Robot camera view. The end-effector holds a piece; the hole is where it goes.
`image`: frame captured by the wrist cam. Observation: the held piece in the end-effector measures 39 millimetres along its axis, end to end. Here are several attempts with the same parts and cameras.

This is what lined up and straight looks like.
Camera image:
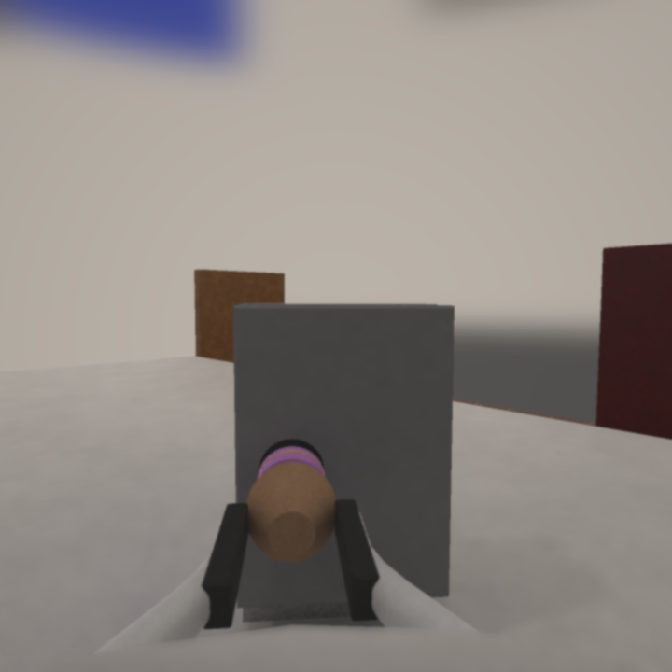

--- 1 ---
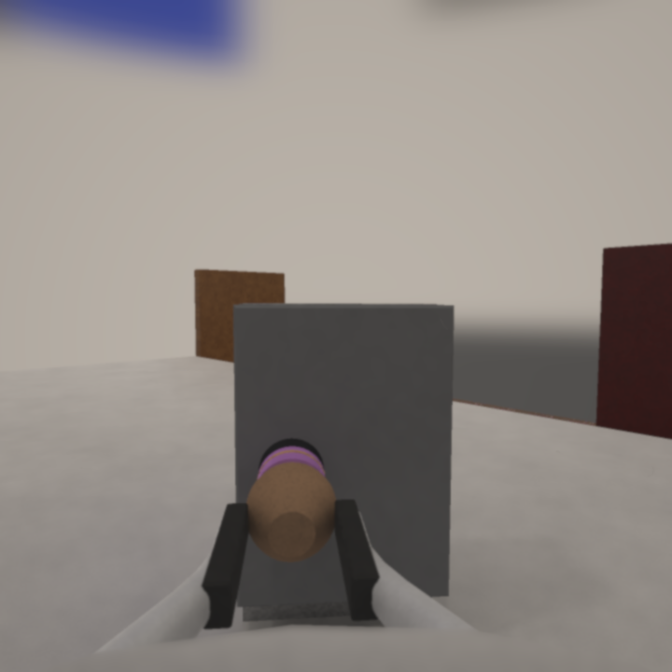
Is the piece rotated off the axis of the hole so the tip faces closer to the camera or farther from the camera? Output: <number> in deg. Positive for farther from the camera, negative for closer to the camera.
0
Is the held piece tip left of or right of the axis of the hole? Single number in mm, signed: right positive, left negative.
0.0
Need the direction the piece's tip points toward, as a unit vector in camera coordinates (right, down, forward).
[-0.09, -0.07, 0.99]

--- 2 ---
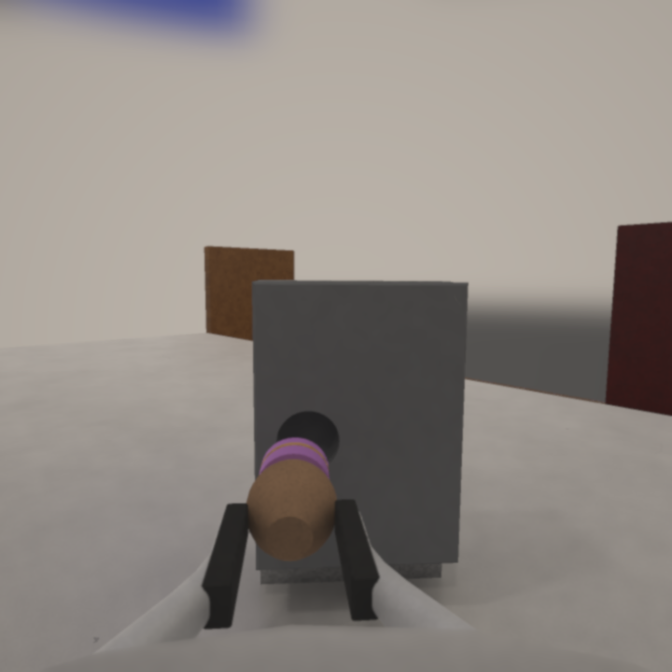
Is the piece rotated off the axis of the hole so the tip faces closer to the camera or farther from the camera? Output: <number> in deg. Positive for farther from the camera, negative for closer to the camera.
-4
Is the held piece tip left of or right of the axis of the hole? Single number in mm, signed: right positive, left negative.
-3.8
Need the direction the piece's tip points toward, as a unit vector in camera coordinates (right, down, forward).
[-0.04, -0.18, 0.98]

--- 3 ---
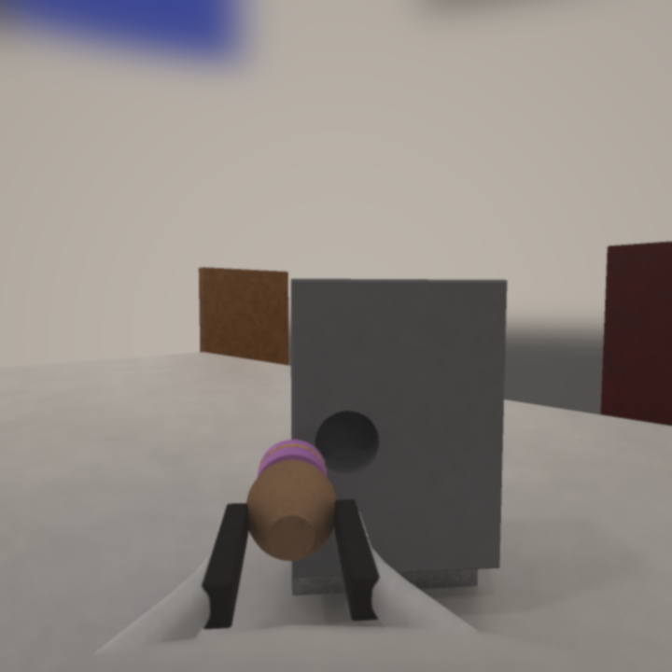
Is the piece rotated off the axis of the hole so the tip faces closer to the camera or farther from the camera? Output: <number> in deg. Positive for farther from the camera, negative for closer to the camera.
-5
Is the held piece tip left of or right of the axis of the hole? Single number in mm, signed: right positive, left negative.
-17.4
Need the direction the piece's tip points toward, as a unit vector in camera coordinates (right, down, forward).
[-0.08, -0.16, 0.98]

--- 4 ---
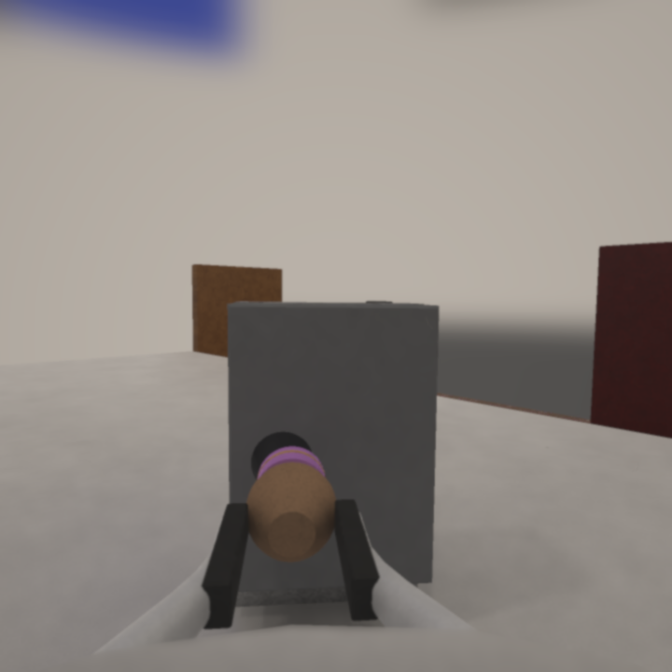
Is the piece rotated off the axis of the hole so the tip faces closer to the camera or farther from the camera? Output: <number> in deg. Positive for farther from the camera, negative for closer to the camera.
1
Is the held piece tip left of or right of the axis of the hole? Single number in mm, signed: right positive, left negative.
2.8
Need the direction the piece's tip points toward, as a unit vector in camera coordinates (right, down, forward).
[-0.09, -0.07, 0.99]

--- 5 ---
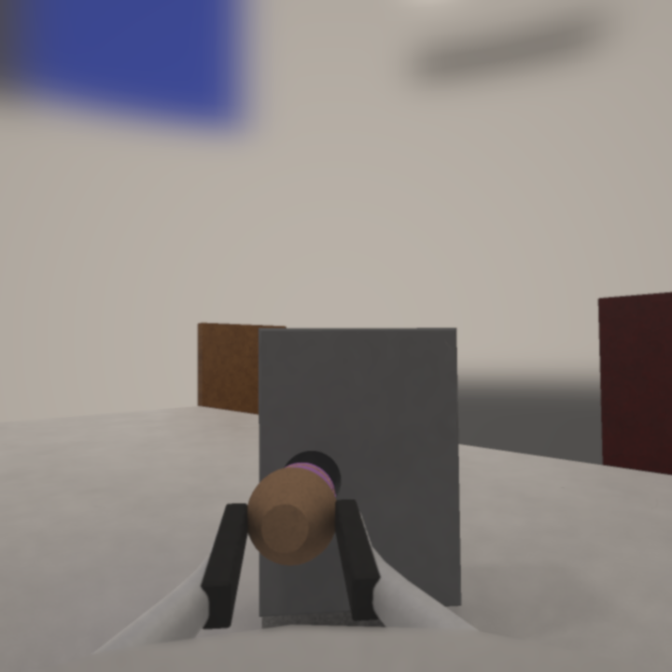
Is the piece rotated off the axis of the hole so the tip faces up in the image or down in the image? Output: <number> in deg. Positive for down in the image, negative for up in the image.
5
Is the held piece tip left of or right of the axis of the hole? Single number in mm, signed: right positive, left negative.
-2.7
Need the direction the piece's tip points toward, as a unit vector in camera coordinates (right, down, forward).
[0.04, 0.12, 0.99]

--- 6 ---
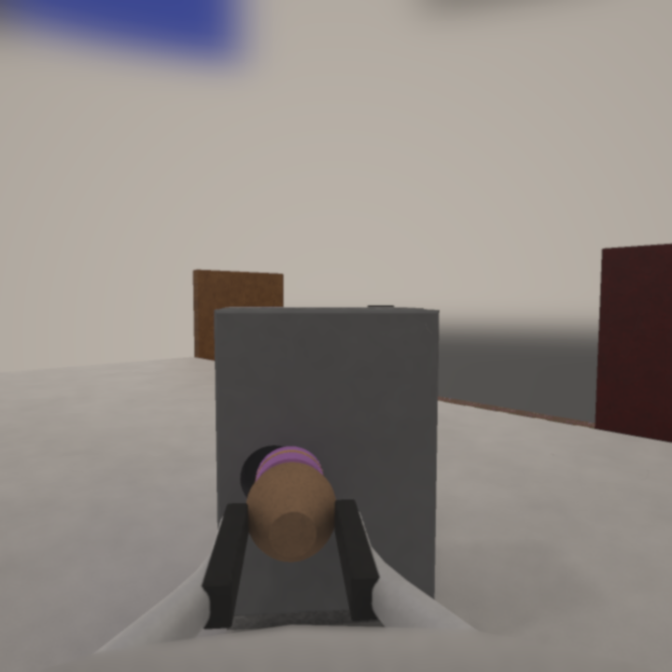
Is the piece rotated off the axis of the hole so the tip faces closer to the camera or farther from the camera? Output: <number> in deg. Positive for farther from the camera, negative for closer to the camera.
0
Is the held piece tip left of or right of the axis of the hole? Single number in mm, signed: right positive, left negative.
4.6
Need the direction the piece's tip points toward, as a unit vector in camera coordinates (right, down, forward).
[-0.11, -0.07, 0.99]

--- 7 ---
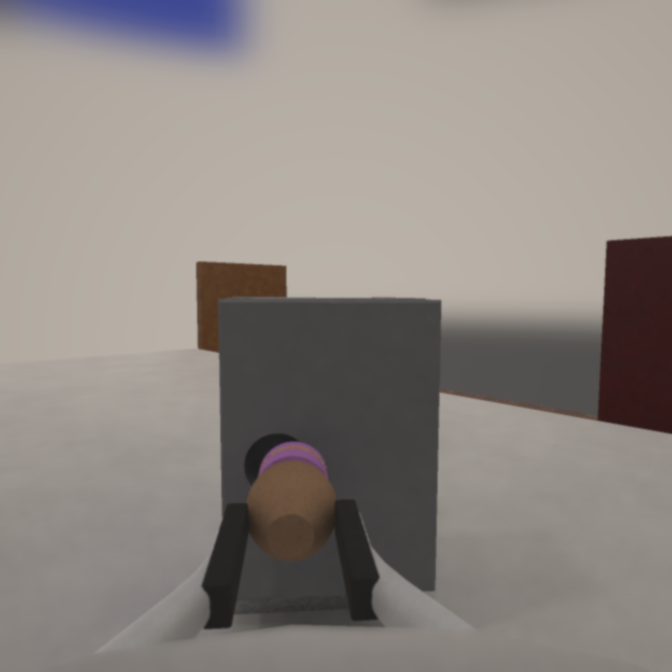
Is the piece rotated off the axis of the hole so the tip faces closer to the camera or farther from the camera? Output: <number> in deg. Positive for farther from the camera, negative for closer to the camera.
-3
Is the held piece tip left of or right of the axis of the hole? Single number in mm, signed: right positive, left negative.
4.9
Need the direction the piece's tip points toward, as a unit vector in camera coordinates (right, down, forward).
[-0.07, -0.13, 0.99]
